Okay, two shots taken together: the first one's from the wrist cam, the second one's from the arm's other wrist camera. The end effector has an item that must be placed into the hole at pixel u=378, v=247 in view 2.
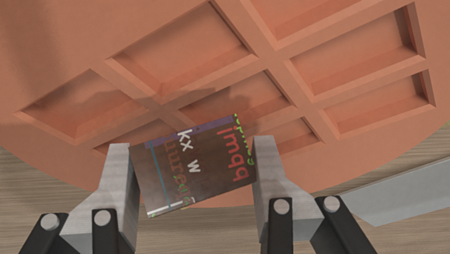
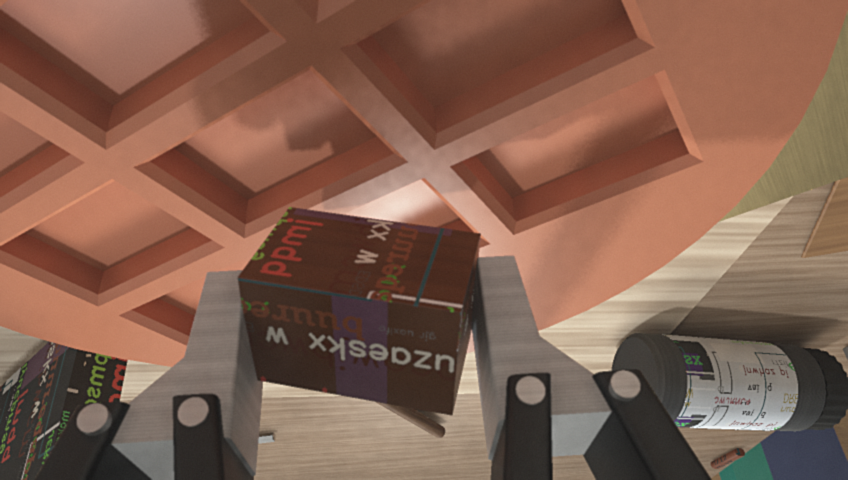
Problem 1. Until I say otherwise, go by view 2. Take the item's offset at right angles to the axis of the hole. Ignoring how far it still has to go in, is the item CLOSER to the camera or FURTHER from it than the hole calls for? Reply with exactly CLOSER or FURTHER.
CLOSER

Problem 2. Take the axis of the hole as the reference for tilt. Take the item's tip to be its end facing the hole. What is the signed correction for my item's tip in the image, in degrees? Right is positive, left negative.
-16°

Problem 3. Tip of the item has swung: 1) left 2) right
2

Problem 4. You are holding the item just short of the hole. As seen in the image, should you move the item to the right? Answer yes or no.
No

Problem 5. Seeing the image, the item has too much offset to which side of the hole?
The right

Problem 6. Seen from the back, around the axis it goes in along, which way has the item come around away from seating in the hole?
Clockwise

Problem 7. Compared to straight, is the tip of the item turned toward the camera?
No

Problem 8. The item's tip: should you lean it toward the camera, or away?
toward

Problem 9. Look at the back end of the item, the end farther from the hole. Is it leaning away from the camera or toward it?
Toward it
